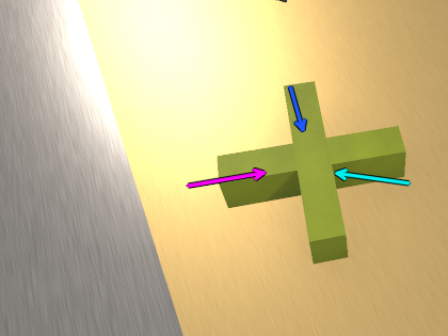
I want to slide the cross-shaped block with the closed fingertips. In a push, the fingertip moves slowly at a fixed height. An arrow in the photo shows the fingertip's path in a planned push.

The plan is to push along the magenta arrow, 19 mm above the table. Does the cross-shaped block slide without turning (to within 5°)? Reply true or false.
true
